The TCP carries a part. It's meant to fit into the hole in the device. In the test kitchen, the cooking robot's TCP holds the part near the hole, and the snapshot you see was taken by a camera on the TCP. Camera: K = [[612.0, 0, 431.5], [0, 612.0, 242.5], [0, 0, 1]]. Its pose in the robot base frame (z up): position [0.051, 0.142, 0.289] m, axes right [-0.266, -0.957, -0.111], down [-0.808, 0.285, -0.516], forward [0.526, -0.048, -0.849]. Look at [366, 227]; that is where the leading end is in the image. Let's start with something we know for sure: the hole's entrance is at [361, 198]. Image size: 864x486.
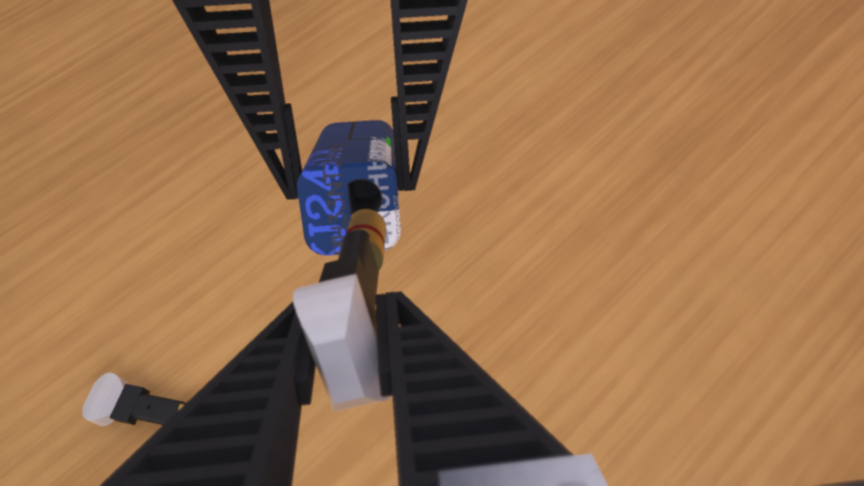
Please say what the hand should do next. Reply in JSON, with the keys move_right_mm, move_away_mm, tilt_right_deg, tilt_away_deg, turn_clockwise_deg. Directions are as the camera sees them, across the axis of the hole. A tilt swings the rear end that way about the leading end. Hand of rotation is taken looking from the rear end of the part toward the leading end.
{"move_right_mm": -2.2, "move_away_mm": -3.7, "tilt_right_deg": 2, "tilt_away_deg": 0, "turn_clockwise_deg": 10}
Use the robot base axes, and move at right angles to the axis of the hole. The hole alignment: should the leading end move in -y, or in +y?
+y
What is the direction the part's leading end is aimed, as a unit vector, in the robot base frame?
[0.80, -0.12, -0.59]
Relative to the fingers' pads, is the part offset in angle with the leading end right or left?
Right
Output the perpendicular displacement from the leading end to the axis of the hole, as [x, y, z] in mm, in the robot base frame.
[2.5, 0.6, 3.4]
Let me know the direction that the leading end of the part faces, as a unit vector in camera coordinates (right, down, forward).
[-0.03, -0.37, 0.93]
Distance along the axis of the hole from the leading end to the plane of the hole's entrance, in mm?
13.0 mm
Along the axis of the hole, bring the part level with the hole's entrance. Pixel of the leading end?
[367, 211]
